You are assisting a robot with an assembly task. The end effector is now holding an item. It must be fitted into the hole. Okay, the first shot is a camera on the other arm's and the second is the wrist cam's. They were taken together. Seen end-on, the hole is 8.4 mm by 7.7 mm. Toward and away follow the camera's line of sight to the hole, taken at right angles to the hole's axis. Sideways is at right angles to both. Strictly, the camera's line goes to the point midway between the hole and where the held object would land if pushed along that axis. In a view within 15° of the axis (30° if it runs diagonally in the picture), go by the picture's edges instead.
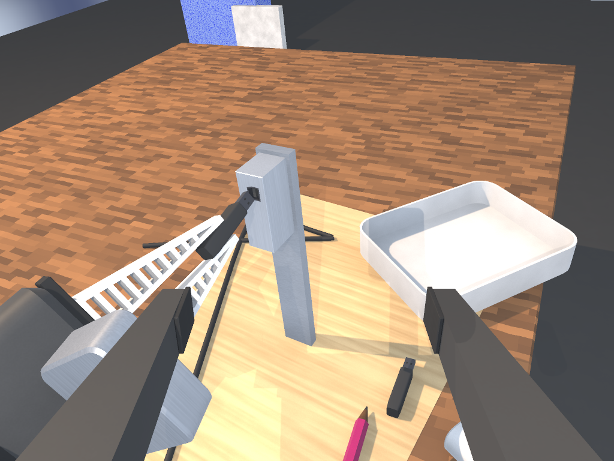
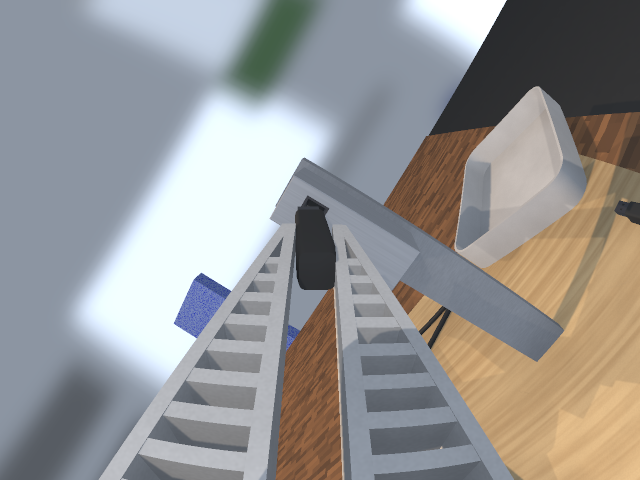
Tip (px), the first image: (247, 196)
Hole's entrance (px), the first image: (253, 193)
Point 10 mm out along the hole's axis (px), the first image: (244, 201)
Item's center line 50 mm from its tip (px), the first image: (206, 251)
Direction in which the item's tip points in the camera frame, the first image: [0.41, -0.69, 0.60]
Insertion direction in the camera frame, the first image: [0.50, -0.55, 0.67]
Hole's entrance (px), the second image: (312, 211)
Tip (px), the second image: (307, 215)
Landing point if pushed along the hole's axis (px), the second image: (309, 211)
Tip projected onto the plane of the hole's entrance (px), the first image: (252, 192)
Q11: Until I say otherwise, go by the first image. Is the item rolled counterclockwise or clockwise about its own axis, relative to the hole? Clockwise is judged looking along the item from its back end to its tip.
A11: Counterclockwise
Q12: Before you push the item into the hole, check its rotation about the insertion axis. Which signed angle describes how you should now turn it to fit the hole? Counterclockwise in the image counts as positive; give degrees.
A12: -29°
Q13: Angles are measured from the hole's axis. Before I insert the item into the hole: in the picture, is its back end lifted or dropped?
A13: Dropped
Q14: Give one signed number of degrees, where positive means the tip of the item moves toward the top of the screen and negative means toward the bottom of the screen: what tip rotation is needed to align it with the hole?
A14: -10
